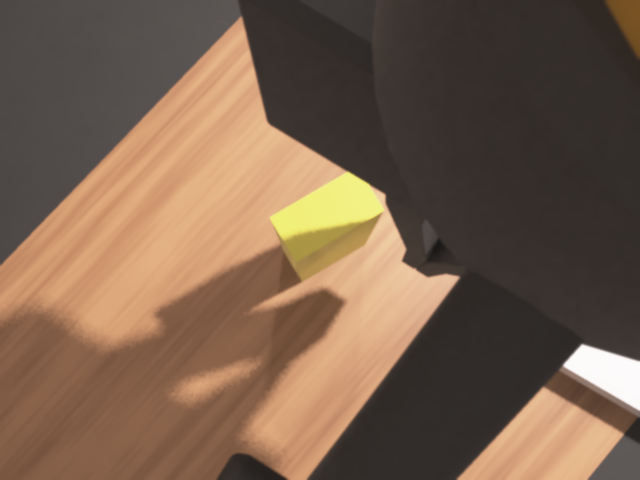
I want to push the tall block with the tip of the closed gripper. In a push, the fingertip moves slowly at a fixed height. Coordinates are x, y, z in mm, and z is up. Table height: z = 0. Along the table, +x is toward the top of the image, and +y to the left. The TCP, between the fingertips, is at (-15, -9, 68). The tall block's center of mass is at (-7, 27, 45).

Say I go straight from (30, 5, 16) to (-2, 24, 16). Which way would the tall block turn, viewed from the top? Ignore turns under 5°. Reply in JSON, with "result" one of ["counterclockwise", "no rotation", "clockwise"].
{"result": "no rotation"}
